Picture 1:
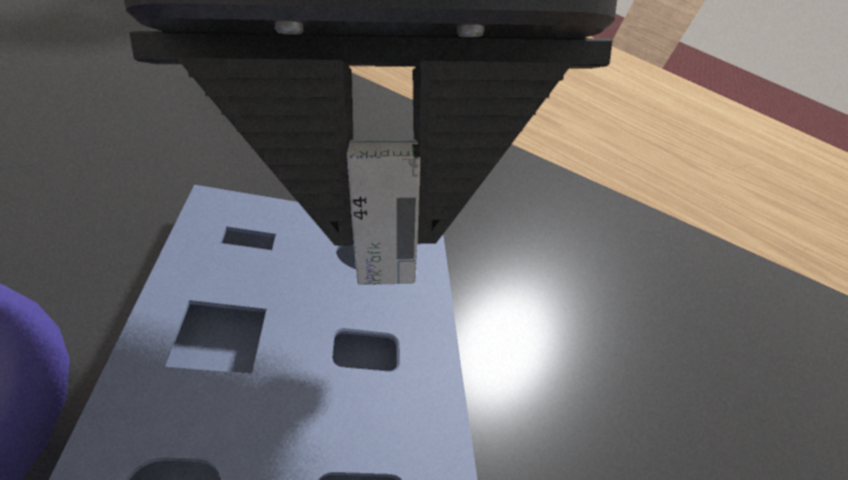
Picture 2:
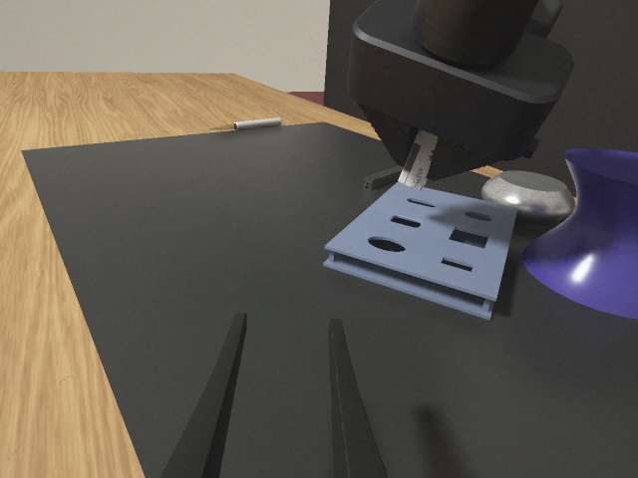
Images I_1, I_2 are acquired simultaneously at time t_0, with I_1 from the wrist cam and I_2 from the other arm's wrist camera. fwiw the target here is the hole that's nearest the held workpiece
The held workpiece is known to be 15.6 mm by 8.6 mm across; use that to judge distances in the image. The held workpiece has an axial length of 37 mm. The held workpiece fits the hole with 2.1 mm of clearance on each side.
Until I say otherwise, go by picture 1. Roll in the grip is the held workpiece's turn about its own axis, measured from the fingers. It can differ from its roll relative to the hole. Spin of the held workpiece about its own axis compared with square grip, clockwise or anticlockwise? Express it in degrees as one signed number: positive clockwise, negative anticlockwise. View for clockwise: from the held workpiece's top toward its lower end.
0

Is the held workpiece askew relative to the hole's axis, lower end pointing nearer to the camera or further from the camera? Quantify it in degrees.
Nearer, 2°

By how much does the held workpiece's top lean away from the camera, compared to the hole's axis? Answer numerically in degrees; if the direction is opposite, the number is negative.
2

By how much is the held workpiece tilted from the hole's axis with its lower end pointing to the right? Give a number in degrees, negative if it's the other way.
14

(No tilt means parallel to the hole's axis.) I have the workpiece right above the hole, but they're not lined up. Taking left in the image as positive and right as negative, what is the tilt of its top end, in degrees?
14°

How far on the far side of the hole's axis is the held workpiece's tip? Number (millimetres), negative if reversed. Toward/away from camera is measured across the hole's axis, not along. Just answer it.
6

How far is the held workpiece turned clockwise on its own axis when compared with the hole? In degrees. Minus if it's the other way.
0

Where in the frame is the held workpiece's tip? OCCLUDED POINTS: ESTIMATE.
(386, 273)

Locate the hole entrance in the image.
(366, 349)

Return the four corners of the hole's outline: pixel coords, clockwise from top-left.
(334, 328), (397, 335), (398, 371), (331, 365)

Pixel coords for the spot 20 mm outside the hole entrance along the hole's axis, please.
(379, 309)

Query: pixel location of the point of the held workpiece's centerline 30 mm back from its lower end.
(384, 177)

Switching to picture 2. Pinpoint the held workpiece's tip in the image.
(410, 183)

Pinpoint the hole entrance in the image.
(406, 220)

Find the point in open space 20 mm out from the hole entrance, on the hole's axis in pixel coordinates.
(411, 193)

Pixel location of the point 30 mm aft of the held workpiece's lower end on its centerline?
(429, 141)

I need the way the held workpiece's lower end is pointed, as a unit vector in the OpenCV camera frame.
[-0.23, 0.76, 0.61]

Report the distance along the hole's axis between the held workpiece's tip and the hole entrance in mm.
28 mm

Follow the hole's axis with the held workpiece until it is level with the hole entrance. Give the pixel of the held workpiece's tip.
(403, 223)

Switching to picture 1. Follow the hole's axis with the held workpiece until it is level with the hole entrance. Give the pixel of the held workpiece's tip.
(366, 333)
